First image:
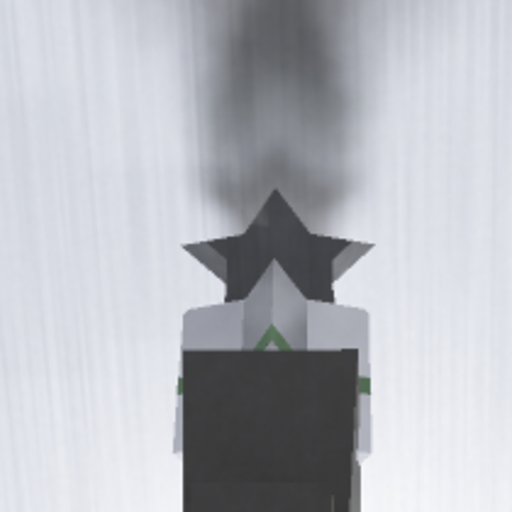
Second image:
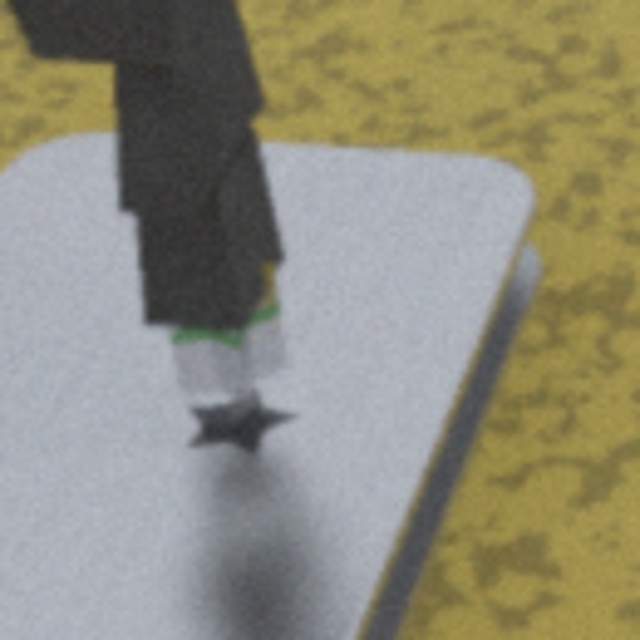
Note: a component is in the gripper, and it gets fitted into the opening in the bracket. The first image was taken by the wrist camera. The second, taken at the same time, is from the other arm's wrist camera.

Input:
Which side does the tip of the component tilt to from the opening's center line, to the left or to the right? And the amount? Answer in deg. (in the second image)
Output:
0 degrees

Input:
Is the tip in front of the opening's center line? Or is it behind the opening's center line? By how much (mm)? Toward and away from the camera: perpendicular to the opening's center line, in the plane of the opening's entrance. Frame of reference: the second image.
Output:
0 mm

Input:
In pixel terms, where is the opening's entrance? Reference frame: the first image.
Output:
(278, 270)

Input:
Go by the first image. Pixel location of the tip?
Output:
(276, 331)

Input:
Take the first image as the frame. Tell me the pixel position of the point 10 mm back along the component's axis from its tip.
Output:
(273, 441)

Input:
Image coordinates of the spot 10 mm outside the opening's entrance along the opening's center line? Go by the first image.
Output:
(275, 372)

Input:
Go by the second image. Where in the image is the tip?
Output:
(229, 374)

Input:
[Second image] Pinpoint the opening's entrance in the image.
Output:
(236, 422)

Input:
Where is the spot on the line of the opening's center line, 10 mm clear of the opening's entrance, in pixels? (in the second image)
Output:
(224, 342)

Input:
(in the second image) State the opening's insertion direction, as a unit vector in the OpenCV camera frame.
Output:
[0.04, 0.81, 0.59]

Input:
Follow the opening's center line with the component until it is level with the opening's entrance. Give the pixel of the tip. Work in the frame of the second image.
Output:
(236, 422)

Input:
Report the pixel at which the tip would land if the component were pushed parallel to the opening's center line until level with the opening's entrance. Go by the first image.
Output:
(278, 270)

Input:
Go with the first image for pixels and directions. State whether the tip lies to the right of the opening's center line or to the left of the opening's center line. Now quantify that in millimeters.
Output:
0 mm

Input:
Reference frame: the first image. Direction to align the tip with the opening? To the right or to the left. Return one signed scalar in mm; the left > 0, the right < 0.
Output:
0
